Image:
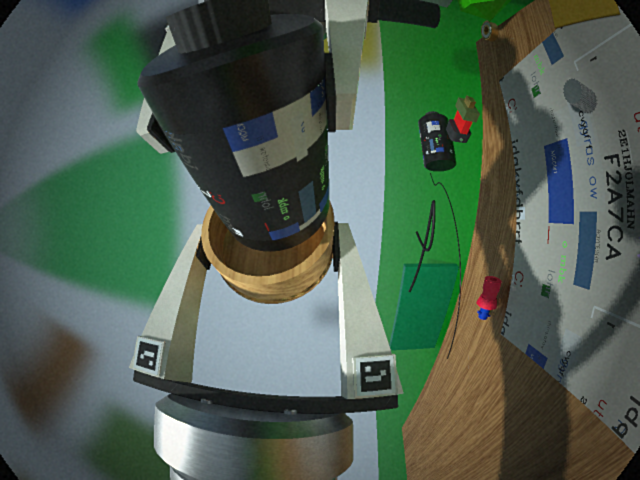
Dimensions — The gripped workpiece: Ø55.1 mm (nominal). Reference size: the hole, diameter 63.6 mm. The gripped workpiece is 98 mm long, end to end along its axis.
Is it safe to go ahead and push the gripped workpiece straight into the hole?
No. Swing the gripped workpiece's back end 4° right, pivoting on its leading end. Move the gripped workpiece 7.6 mm left and 4.4 mm toward the camera. Then slide it straight in.
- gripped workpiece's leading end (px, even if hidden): [276, 205]
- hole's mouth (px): [265, 218]
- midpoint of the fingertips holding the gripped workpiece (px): [235, 125]
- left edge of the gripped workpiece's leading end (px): [231, 220]
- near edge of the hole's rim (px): [279, 273]
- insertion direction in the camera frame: [0.00, 0.49, 0.87]
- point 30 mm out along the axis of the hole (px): [252, 177]
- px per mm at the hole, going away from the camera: 1.5
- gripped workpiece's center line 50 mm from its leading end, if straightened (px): [259, 122]
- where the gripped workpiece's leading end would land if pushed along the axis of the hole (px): [277, 208]
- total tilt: 4°
